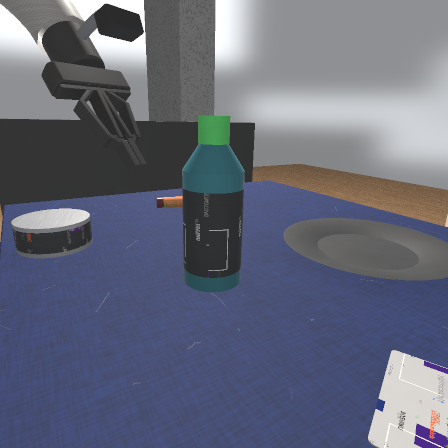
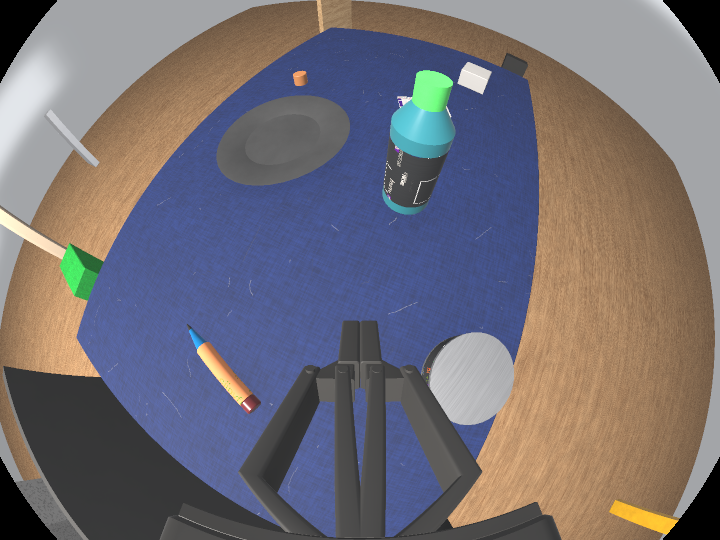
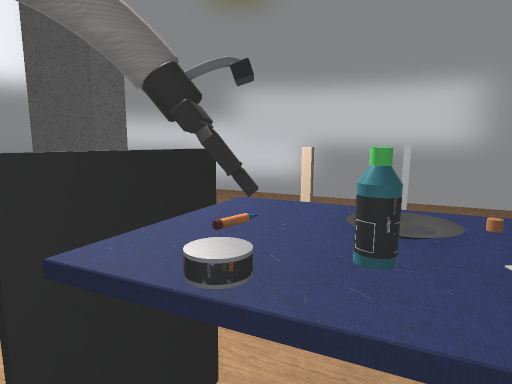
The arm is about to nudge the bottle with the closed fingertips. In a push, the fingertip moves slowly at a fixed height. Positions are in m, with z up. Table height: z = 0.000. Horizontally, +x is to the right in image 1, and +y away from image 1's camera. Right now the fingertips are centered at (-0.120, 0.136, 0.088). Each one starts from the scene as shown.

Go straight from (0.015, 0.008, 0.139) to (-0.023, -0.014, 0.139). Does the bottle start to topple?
Yes.

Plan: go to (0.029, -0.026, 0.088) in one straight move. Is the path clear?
No

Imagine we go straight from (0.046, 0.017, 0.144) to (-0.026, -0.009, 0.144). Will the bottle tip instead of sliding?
Yes

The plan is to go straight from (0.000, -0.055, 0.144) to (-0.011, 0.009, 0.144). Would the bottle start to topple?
Yes

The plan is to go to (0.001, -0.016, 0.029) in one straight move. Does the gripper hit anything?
Yes
